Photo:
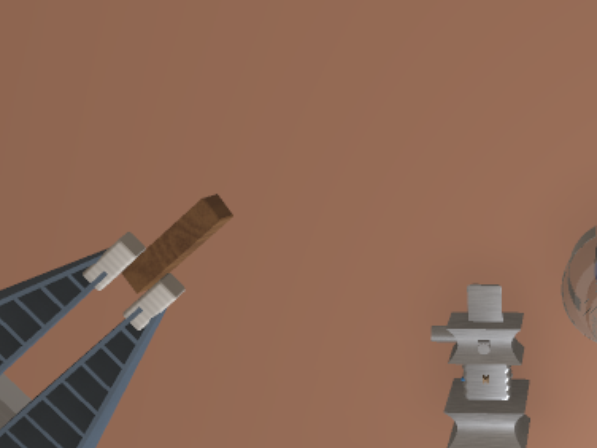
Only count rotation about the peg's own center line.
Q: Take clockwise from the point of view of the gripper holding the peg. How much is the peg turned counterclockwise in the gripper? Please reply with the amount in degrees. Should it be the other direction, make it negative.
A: 13

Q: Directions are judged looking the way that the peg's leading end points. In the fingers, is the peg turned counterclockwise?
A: Yes
